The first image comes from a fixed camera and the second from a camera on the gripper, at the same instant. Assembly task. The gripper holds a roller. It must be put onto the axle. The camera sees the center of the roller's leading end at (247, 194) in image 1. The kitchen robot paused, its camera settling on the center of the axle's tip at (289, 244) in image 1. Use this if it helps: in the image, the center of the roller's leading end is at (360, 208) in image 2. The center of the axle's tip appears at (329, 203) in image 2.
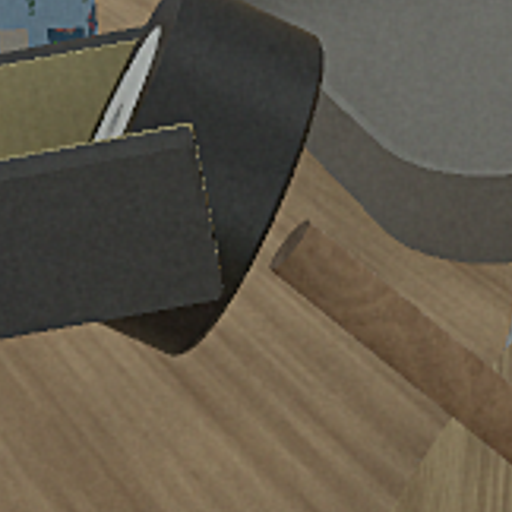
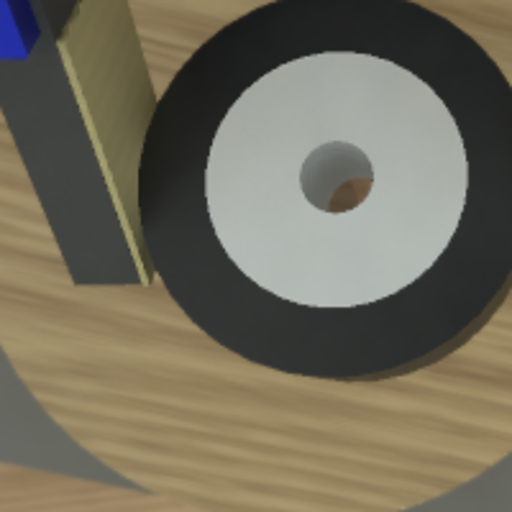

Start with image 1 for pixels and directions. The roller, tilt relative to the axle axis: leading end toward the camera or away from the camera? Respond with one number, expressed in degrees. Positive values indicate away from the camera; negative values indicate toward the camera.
1.1
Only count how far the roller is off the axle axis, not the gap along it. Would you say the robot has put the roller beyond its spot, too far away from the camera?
Yes
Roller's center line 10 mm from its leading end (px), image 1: (174, 161)
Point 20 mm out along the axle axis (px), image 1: (161, 141)
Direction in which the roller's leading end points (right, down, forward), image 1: [0.90, 0.43, 0.08]
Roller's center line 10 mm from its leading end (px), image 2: (348, 192)
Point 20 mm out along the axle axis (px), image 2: (313, 211)
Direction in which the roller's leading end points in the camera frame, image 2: [0.00, 0.19, 0.98]
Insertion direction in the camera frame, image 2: [-0.08, -0.04, 1.00]
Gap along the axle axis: 7.1 mm
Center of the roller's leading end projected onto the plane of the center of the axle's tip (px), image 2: (363, 206)
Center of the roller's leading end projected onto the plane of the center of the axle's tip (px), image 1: (291, 230)
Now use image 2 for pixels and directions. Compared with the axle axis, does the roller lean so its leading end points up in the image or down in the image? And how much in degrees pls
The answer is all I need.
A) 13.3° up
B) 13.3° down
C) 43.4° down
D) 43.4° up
B
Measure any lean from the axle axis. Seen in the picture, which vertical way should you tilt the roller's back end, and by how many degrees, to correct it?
Down, 13.3°
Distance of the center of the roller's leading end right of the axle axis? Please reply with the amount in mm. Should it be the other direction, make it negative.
4.5
